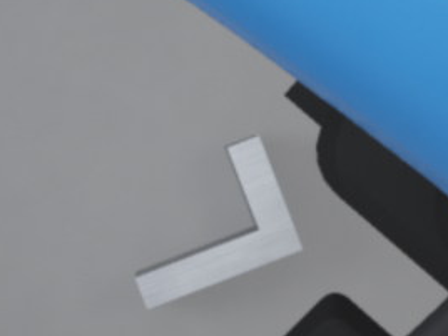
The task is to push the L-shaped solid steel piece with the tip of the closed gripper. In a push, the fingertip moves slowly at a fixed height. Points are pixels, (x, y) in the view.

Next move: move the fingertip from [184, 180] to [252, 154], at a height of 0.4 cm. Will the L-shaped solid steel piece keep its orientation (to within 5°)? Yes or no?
No
